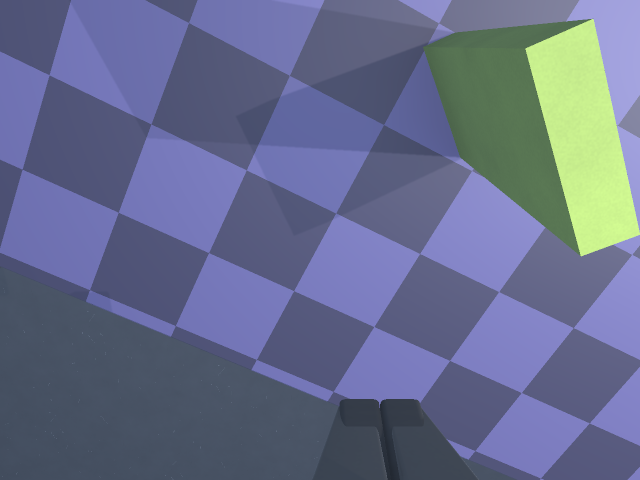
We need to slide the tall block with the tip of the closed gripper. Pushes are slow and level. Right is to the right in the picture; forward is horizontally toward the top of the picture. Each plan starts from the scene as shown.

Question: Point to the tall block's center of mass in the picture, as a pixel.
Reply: (501, 114)

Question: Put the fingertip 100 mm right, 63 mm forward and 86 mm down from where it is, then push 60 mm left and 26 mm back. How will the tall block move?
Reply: It starts to tip over.

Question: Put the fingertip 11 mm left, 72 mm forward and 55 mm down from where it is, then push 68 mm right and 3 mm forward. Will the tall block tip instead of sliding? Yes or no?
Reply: Yes
